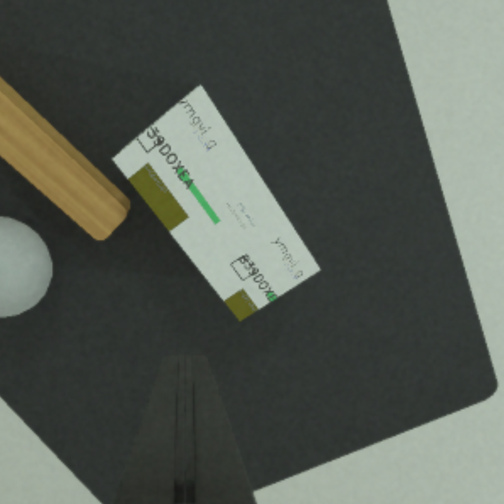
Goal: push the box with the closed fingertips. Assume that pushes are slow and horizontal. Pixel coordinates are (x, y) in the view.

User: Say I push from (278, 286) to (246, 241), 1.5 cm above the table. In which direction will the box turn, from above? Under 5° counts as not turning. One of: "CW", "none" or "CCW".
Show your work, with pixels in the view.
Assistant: In the view, it goes mostly up.
The center of mass is at (218, 204). Projected to the push's height, it's at (217, 198).
The push's line passes through the center of mass.
Pushing up, through the center of mass, slides it with almost no turn.
Answer: none
